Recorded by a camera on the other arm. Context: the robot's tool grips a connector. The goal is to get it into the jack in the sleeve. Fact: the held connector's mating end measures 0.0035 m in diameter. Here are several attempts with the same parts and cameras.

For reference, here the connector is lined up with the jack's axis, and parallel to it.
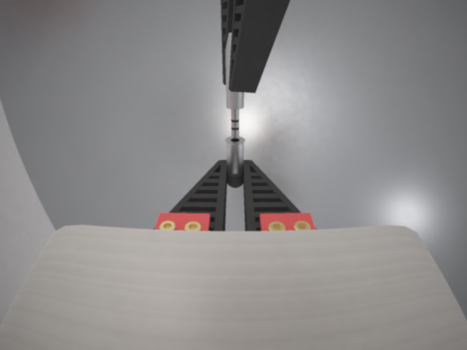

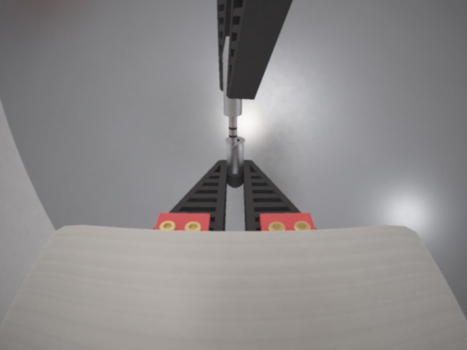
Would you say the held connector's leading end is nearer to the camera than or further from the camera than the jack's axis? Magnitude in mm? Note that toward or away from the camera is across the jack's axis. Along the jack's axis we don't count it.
nearer, 5.4 mm
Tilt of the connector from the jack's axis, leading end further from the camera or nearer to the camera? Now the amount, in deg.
0°
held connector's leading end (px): (233,145)
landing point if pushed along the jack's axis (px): (233,145)
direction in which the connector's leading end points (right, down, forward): [0.00, 0.85, 0.53]

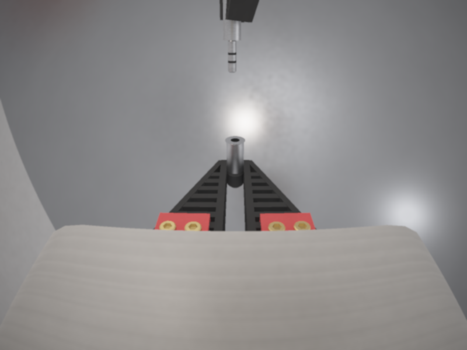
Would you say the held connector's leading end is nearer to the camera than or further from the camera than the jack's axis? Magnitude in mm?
further, 8.0 mm
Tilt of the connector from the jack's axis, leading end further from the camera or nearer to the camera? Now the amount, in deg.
0°
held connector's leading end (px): (232,72)
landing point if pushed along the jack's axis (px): (232,132)
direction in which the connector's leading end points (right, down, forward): [0.00, 0.85, 0.53]

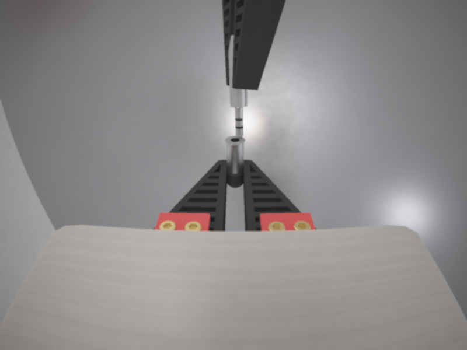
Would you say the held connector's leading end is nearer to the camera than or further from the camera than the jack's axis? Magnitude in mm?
further, 3.1 mm
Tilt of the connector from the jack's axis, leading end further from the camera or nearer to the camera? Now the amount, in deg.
nearer, 7°
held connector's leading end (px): (239,136)
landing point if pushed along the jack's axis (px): (239,137)
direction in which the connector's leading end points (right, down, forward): [0.03, 0.90, 0.43]

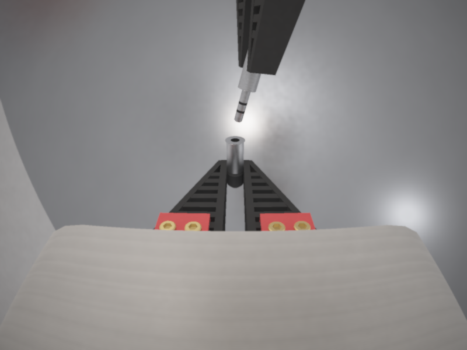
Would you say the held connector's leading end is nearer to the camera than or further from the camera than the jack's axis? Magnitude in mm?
nearer, 4.2 mm
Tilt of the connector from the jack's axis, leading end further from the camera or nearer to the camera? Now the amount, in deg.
0°
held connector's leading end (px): (237,121)
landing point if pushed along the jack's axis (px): (237,144)
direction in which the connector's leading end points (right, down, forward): [-0.25, 0.83, 0.51]

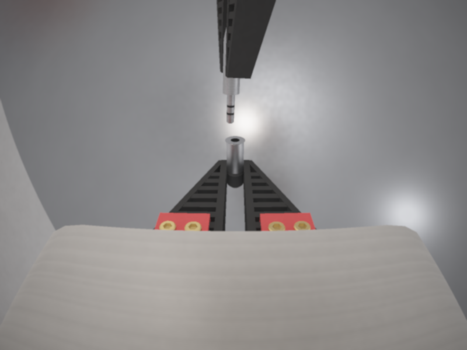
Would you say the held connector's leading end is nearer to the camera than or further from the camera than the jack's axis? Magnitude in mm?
further, 7.5 mm
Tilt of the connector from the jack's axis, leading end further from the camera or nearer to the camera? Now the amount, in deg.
nearer, 1°
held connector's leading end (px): (230,122)
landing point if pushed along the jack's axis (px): (230,133)
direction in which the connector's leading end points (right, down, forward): [-0.03, 0.85, 0.52]

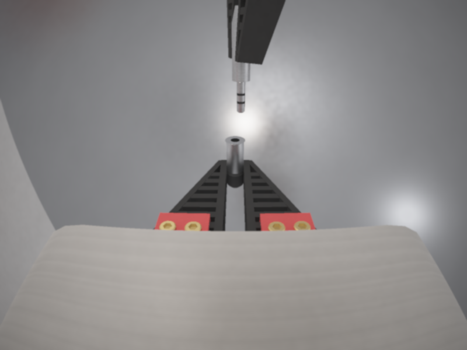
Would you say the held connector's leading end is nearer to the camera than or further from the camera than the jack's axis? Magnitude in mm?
further, 2.0 mm
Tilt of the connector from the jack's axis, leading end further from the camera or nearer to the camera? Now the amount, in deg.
0°
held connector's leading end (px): (240,112)
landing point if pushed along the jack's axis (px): (240,138)
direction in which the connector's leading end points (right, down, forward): [0.00, 0.85, 0.53]

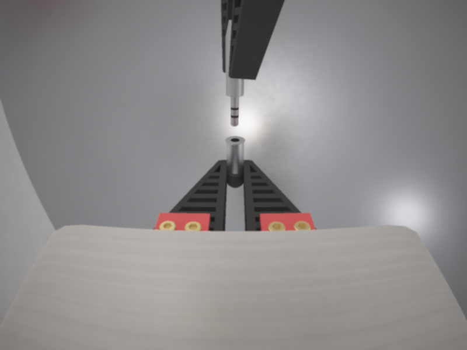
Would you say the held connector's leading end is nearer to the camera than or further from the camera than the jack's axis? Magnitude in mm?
further, 1.1 mm
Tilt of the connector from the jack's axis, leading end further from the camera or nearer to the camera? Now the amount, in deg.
further, 1°
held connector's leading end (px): (234,125)
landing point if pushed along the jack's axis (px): (234,139)
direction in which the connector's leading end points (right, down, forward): [-0.01, 0.84, 0.55]
